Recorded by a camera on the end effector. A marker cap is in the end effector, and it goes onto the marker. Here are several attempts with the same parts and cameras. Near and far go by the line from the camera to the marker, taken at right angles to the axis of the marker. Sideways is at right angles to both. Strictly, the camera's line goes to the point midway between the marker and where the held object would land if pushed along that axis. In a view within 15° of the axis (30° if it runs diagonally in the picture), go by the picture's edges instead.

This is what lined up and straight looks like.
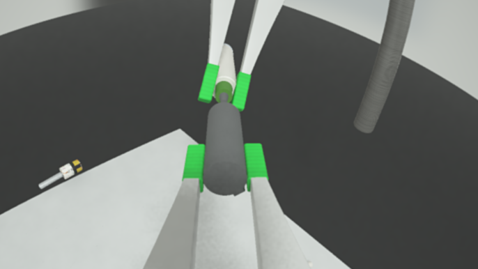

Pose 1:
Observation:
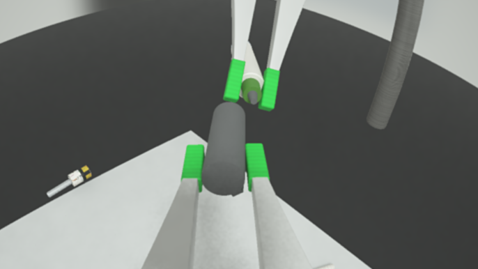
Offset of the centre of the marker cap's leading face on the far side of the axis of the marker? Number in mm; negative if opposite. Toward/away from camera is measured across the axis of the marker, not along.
5.2
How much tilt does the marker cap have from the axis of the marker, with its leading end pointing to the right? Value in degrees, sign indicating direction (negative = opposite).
4

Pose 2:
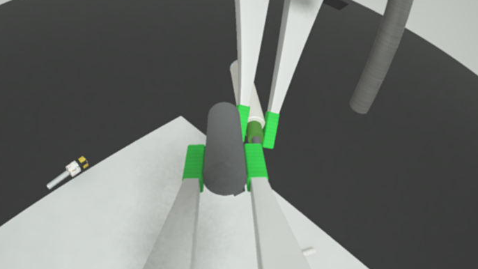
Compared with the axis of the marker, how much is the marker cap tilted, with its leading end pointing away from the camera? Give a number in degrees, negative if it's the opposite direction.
8
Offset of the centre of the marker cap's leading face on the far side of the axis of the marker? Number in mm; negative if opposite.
-31.4
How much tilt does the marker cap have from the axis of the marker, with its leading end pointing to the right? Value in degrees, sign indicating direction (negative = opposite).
2

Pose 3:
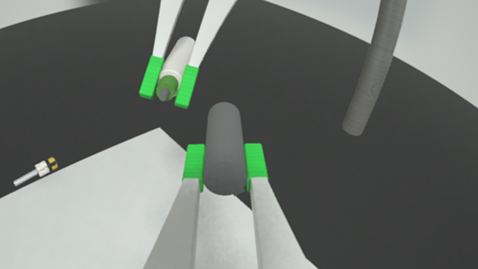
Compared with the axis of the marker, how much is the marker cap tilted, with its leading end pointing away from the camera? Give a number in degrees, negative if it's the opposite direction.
0
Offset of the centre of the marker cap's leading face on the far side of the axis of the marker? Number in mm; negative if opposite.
3.0
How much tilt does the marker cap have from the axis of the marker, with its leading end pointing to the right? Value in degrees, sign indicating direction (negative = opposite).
0

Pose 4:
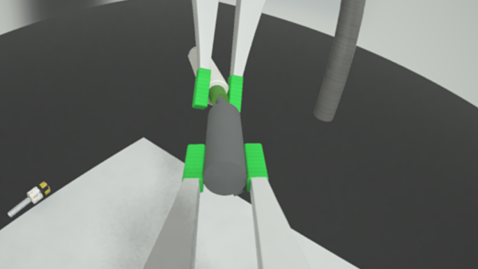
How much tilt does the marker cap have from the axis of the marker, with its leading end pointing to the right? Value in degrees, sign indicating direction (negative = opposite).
10

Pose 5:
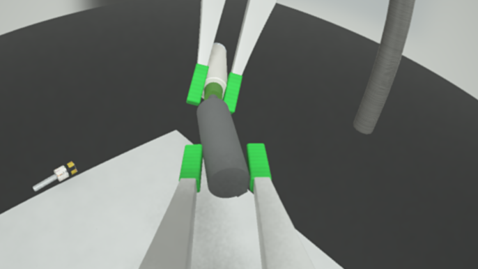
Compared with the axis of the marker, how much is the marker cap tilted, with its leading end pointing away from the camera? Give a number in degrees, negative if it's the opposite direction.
-6
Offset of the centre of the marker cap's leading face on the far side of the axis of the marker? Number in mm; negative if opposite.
-0.5
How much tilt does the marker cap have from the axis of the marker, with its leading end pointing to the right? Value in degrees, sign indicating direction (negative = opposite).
-9
